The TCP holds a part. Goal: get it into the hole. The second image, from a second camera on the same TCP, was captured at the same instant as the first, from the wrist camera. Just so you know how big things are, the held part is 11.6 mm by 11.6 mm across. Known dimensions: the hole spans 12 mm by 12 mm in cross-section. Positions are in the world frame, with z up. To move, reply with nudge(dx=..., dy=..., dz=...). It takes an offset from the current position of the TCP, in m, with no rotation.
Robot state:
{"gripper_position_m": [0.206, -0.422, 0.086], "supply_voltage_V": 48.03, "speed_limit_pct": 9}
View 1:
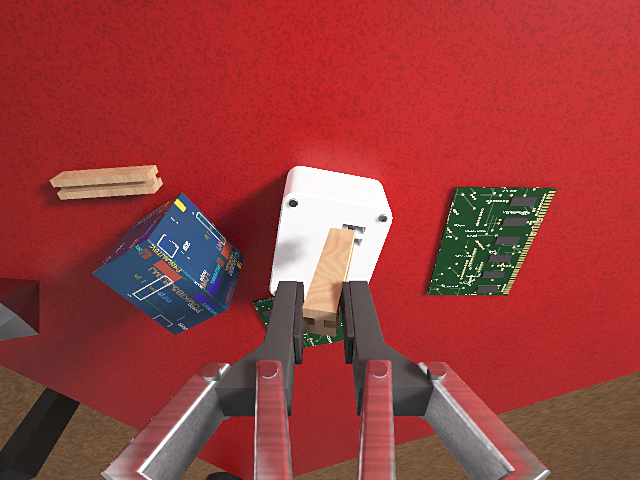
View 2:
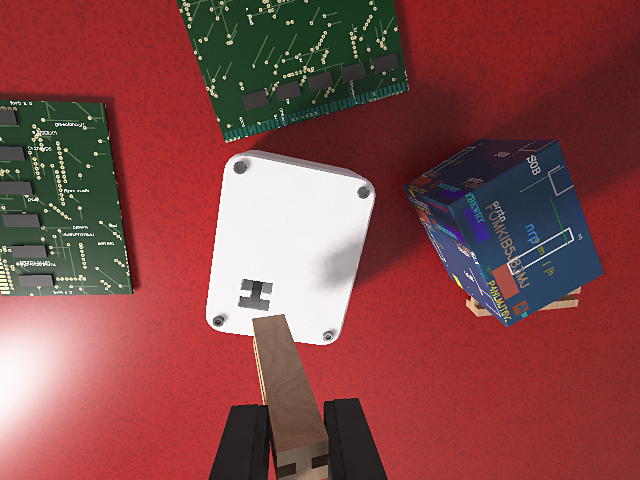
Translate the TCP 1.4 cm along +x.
nudge(dx=0.014, dy=0.000, dz=0.000)
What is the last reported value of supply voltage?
48.03 V
